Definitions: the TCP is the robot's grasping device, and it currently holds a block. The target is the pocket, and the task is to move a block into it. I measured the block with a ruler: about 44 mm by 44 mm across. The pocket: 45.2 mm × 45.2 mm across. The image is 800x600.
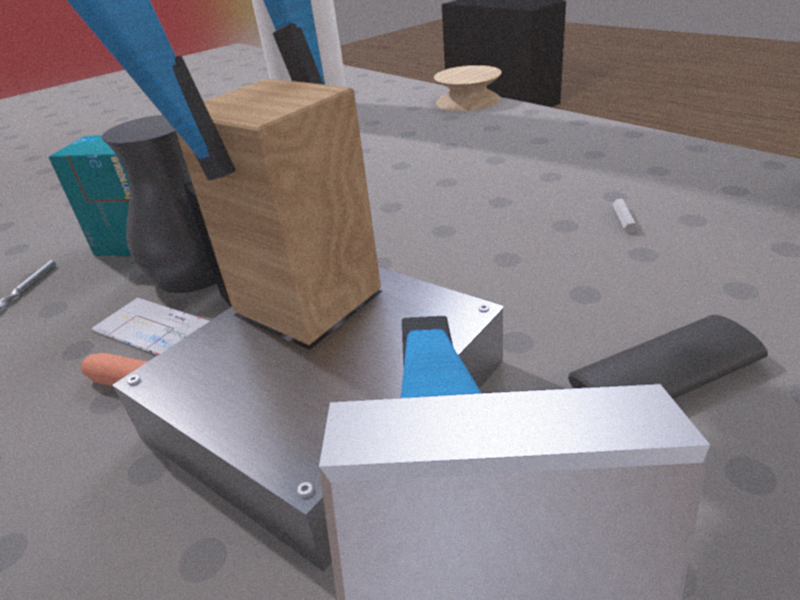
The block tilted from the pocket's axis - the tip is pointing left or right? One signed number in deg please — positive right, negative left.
0
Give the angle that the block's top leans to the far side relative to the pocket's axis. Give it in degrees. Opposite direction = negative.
0
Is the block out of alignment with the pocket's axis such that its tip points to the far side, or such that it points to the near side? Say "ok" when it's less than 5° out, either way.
ok
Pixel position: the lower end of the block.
[308, 300]
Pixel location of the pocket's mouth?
[308, 302]
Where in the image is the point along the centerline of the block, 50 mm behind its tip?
[283, 190]
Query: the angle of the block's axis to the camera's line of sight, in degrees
57°
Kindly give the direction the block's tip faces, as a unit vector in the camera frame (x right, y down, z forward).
[0.10, 0.82, 0.57]
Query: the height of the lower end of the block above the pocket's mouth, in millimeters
2 mm
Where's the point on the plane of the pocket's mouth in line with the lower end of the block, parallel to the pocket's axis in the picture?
[308, 303]
